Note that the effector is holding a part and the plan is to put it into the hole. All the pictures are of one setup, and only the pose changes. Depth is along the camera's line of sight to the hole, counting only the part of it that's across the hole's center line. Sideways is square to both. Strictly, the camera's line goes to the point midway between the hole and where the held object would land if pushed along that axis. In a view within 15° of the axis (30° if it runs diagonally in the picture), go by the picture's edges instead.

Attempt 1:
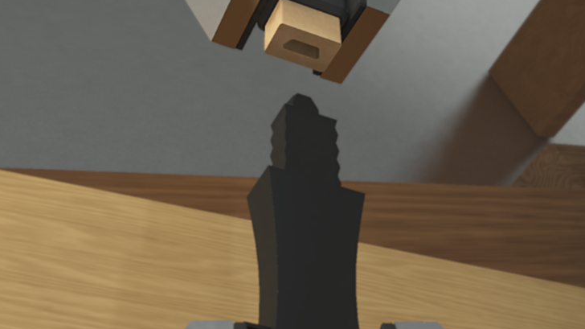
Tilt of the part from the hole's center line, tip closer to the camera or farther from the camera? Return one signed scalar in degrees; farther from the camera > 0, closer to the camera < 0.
+0.2
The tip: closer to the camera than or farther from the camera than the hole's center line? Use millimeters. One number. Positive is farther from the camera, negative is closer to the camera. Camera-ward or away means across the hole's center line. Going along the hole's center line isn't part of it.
+0.3
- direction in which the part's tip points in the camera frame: [0.07, -0.78, 0.62]

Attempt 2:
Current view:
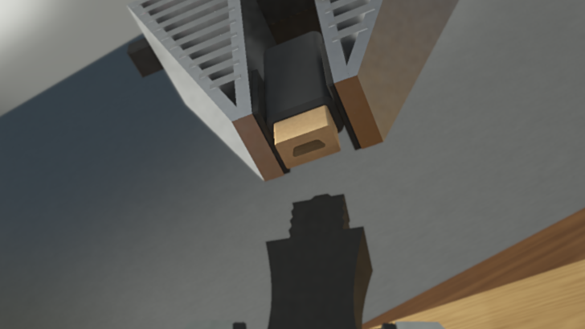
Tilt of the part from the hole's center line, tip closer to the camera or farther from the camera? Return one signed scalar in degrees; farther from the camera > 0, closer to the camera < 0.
+15.8
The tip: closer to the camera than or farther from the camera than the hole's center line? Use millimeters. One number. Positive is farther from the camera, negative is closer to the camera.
-1.7
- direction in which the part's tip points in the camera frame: [0.16, -0.44, 0.88]

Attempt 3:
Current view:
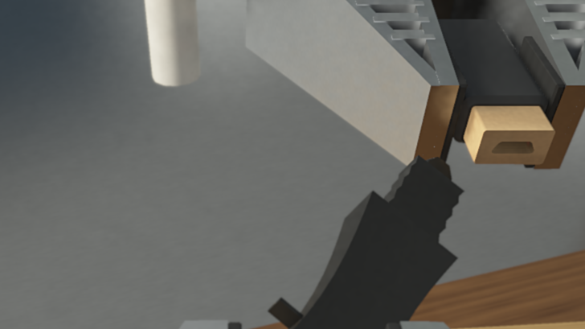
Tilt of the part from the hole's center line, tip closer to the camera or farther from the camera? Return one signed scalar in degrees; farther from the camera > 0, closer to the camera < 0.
+17.6
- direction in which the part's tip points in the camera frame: [0.53, -0.55, 0.64]

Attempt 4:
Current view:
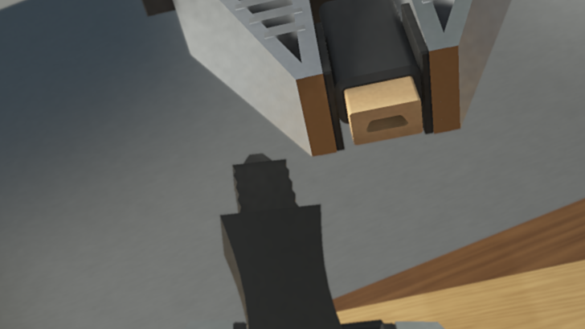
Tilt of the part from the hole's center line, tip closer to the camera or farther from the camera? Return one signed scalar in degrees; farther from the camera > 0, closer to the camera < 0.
+6.0
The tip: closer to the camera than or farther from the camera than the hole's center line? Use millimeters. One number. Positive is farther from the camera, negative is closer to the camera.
+2.0
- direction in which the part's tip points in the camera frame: [-0.06, -0.59, 0.81]
